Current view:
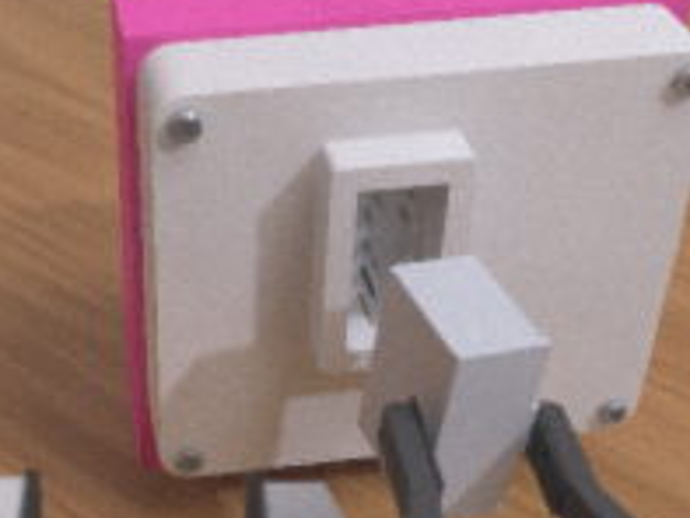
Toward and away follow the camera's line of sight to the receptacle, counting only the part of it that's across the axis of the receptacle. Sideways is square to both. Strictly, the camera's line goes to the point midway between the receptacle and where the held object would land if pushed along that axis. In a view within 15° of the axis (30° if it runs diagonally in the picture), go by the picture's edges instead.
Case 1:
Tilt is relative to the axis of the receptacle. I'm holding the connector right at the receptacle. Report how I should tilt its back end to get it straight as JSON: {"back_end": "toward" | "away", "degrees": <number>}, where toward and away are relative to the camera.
{"back_end": "toward", "degrees": 5}
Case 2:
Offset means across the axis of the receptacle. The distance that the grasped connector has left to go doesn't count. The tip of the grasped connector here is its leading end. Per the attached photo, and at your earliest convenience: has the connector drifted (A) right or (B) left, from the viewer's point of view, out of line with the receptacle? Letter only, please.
B
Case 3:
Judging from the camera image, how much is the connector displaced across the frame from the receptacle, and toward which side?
2.1 mm toward the left
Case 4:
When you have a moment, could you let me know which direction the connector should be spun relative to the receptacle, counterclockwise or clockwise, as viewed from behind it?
Counterclockwise
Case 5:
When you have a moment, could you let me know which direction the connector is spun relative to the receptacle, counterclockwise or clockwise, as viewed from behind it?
Clockwise
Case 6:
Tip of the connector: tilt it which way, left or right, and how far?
9° to the right
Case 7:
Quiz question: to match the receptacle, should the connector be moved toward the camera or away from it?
Toward it
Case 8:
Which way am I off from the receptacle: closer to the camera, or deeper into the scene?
Deeper into the scene.
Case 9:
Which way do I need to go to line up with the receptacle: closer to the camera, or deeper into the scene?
Closer to the camera.
